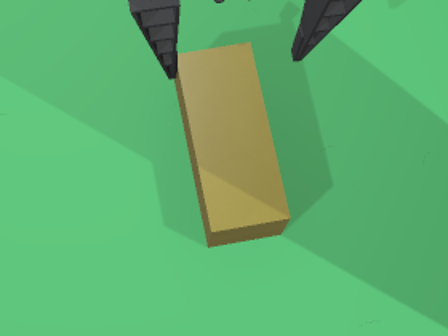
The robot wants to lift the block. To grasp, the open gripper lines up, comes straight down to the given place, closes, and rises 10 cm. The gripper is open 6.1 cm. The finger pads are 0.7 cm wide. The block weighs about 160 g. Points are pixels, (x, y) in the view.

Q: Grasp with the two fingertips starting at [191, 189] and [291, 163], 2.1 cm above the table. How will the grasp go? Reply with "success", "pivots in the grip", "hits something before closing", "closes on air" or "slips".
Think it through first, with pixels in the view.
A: Way in: clear.
The fingers overlap it by 1.5 cm from their tips.
Width at the pads: 4.5 cm
Once gripped, the pads press on it head-on.
Weight: about 160 g
Center of mass: [228, 145], 2.1 cm horizontally from the middle of where it's gripped
The pads can hold that.
Answer: success
